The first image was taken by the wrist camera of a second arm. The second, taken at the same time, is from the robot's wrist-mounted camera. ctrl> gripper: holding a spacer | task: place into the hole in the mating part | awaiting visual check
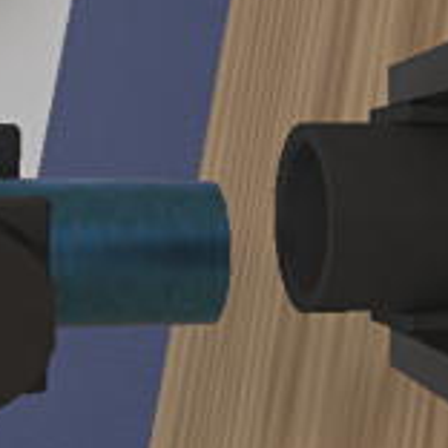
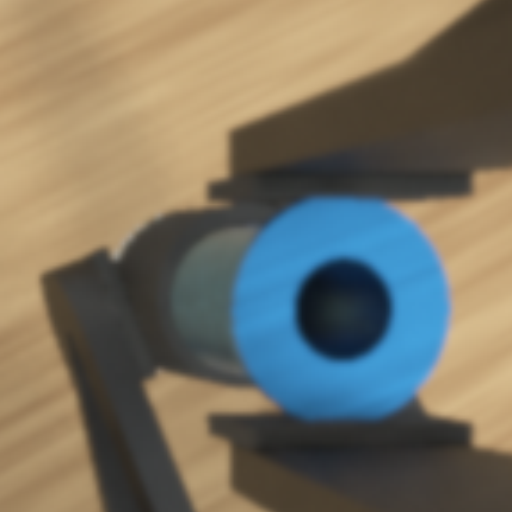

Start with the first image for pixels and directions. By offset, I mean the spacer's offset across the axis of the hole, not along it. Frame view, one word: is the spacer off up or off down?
down
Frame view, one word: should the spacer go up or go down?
up
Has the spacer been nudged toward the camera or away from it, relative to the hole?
Away from it
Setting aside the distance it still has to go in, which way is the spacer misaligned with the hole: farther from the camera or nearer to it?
Farther
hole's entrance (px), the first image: x=301, y=218
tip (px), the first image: x=210, y=252
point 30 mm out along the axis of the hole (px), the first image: x=26, y=222
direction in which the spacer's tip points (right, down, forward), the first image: [0.95, 0.00, 0.33]
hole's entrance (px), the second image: x=248, y=296
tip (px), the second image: x=242, y=300
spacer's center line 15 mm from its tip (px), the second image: x=291, y=304
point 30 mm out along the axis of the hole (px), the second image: x=341, y=301
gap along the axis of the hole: 10 mm
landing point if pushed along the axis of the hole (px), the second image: x=215, y=298
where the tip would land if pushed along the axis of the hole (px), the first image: x=298, y=250
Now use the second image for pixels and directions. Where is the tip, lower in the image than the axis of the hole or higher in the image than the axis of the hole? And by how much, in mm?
0 mm
